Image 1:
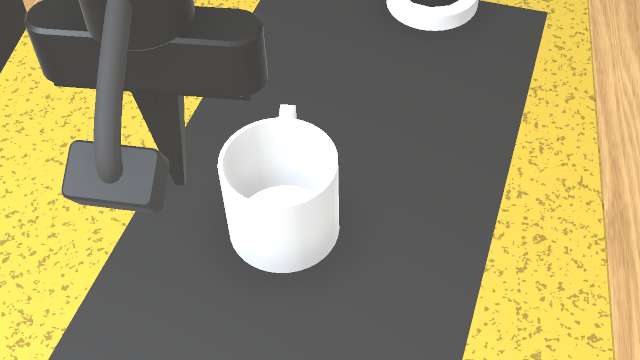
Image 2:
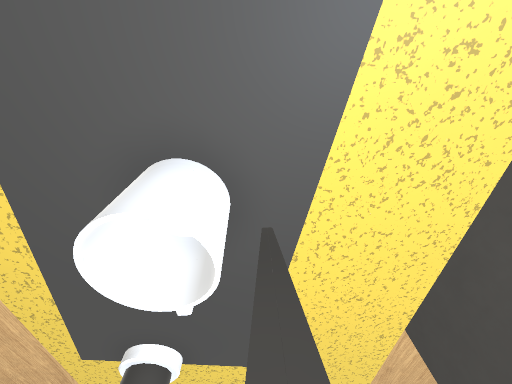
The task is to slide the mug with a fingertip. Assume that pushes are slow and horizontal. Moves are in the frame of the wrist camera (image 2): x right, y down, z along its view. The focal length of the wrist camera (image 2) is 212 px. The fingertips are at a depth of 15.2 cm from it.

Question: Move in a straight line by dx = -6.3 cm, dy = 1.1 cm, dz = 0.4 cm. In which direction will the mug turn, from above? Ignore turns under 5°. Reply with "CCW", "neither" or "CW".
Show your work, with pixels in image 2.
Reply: The push goes from [266, 229] to [180, 243].
In image 2, it goes mostly left.
The center of mass is at [175, 228]. Projected to the push's height, it's at [167, 245].
The push's line passes through the center of mass.
Pushing left, through the center of mass, slides it with almost no turn.
Answer: neither

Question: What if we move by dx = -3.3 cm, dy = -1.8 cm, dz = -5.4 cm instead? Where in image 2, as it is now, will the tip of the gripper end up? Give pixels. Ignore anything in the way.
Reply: [200, 210]

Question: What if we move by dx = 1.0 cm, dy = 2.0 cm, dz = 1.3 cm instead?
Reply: [279, 252]

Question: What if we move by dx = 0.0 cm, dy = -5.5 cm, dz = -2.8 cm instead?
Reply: [269, 143]

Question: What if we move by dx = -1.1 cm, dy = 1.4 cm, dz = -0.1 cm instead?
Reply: [251, 249]
